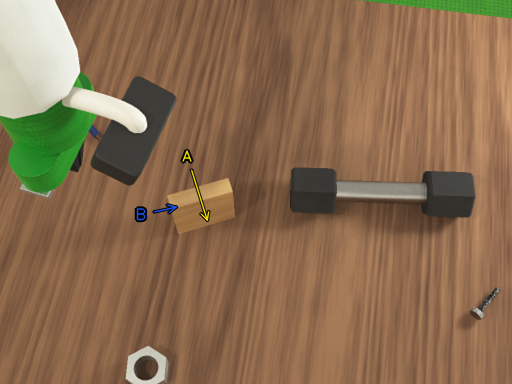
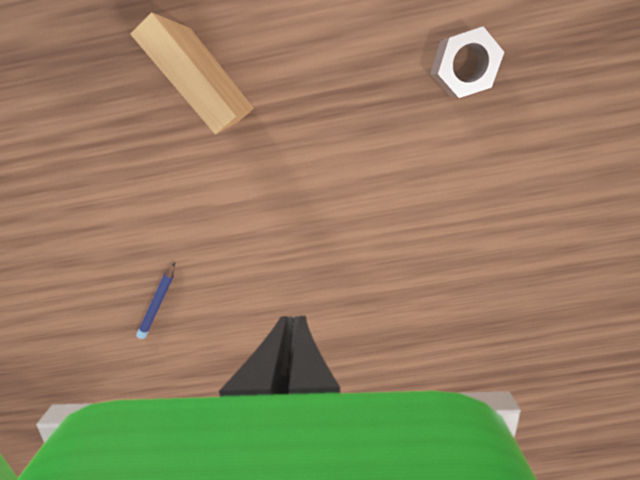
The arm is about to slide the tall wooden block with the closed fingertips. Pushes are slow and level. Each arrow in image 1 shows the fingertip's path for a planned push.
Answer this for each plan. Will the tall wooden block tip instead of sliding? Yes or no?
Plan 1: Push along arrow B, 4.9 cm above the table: No
